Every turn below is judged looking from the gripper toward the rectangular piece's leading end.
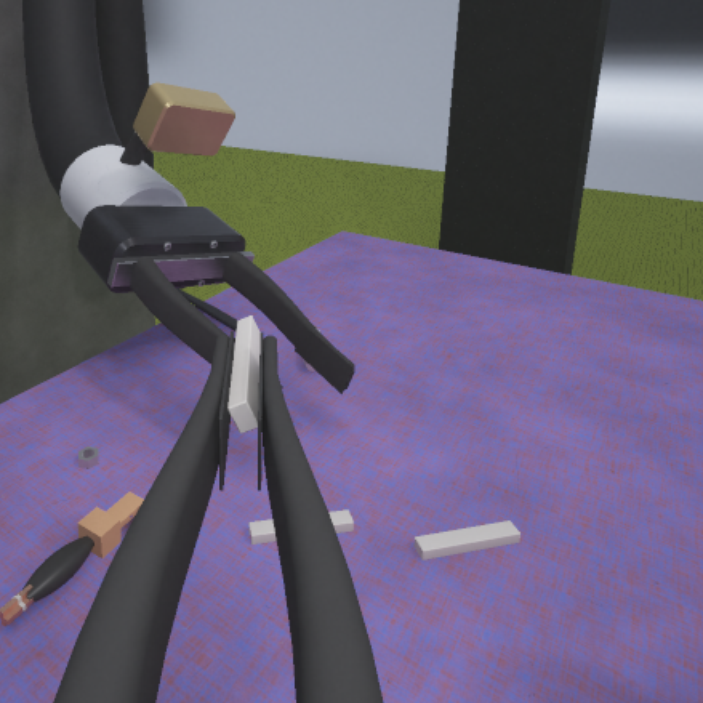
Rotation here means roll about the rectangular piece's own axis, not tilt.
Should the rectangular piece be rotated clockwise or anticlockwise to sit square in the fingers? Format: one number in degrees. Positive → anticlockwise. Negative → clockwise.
-24
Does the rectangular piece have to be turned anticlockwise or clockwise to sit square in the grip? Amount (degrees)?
24° clockwise
